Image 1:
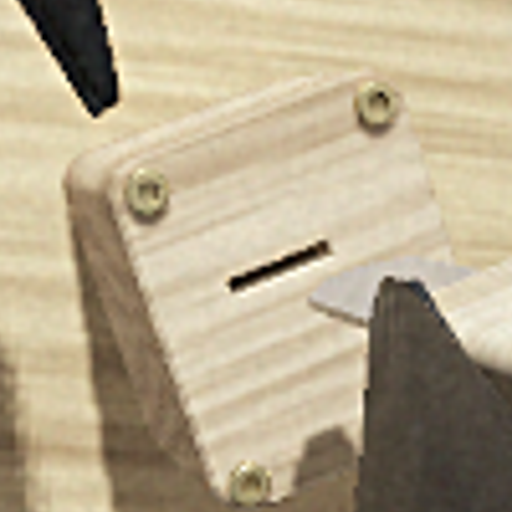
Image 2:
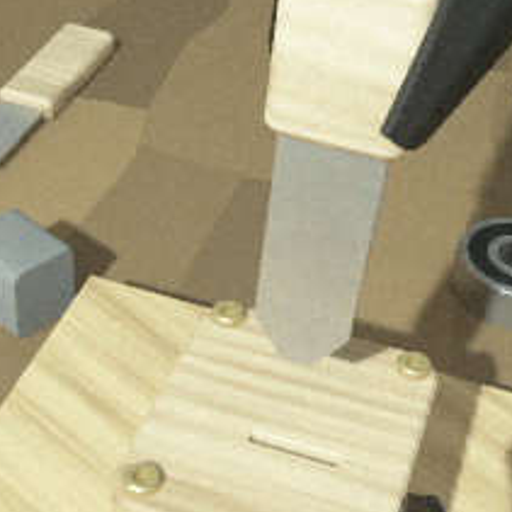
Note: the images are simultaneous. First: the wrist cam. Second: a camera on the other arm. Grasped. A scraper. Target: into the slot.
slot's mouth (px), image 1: [280, 268]
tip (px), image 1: [342, 276]
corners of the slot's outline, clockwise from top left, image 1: [227, 281], [327, 241], [332, 256], [233, 296]
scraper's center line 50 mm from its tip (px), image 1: [493, 320]
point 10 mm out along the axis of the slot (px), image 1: [301, 274]
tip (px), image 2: [295, 360]
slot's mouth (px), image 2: [295, 448]
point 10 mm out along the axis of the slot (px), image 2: [302, 410]
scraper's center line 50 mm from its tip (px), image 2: [343, 94]
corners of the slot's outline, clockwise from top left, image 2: [253, 430], [341, 456], [338, 466], [249, 439]
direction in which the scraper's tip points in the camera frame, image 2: [-0.08, 0.67, 0.73]
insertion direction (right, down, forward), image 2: [-0.07, 0.68, 0.73]
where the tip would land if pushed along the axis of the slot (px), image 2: [281, 443]
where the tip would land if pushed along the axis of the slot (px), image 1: [296, 263]

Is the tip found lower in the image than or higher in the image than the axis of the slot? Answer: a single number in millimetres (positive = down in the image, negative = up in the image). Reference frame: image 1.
-1.4

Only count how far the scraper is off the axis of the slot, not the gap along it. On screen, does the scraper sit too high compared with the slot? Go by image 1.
Yes

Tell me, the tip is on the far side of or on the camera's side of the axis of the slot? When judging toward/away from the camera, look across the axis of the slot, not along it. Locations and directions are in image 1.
far side

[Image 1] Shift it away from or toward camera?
Toward

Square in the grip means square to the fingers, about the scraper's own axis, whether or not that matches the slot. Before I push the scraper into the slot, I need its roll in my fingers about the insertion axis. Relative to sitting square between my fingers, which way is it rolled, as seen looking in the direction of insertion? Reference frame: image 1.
Counterclockwise

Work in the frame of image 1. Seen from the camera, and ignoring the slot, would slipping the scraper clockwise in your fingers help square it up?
Yes

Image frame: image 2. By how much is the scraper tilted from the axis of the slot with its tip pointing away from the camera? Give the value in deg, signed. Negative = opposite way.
0.0
